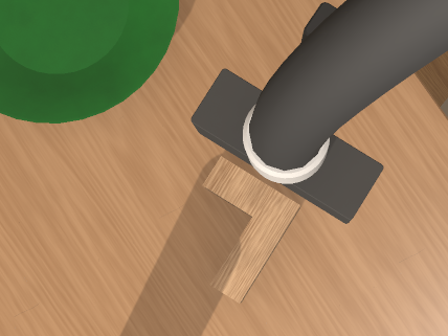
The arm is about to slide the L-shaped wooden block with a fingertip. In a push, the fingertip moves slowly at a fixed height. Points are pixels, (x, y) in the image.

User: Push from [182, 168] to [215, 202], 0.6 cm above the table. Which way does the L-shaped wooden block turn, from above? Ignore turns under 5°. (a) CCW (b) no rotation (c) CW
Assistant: b
